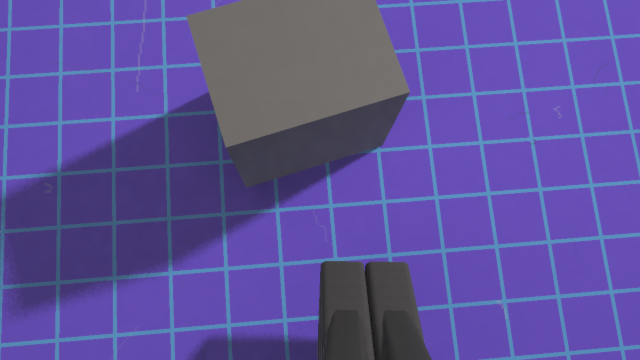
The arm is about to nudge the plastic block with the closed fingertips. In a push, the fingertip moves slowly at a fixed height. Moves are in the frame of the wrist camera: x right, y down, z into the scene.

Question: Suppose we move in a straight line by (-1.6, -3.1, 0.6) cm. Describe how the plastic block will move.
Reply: It slides, and turns clockwise by about 20° (seen from above).
